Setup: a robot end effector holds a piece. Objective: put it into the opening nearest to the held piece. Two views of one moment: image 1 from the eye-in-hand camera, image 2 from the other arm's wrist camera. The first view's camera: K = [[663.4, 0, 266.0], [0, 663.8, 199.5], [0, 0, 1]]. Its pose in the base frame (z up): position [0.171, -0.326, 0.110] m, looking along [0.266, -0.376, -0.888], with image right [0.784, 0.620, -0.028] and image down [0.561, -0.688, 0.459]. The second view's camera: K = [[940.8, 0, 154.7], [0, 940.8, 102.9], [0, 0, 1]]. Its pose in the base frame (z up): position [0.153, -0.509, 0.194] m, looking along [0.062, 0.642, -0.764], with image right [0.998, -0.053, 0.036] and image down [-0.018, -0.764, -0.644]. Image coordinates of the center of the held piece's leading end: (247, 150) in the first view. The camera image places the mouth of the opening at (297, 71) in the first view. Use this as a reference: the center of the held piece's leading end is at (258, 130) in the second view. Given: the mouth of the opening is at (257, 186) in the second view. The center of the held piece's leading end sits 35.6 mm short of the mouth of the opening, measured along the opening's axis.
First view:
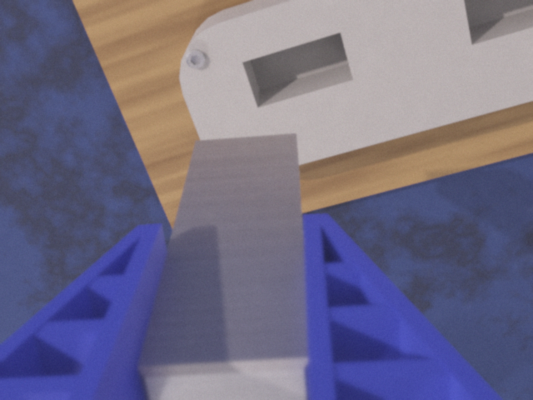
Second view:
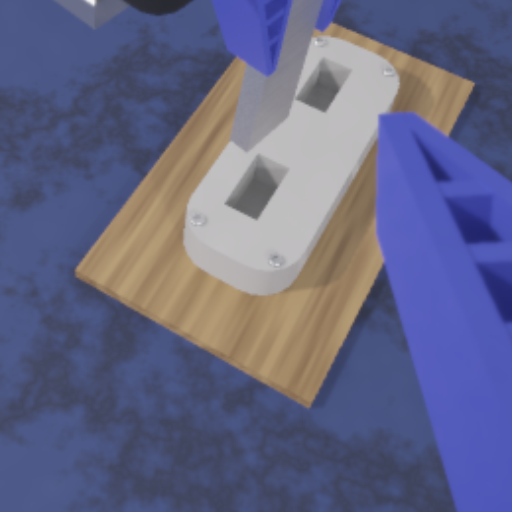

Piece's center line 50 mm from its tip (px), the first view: (228, 368)
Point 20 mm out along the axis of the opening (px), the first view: (299, 102)
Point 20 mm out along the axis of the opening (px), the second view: (266, 143)
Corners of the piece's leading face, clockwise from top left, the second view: (233, 141), (271, 109), (283, 118), (246, 151)
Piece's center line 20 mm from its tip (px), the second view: (272, 78)
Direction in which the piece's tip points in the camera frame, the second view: [-0.07, 0.63, 0.78]
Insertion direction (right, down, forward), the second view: [-0.04, 0.64, 0.76]
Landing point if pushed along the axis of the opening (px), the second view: (243, 209)
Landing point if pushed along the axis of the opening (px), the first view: (256, 84)

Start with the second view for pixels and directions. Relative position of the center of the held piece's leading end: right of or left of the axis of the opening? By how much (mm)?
Left, 2.6 mm

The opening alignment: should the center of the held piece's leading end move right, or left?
Right

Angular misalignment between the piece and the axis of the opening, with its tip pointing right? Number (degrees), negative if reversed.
-2

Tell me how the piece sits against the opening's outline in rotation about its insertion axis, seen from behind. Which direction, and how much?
Clockwise, 13 degrees

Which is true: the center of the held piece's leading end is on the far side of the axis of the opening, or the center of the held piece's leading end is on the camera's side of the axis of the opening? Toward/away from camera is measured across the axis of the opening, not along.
Camera's side

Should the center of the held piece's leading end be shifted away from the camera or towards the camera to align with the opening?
Away
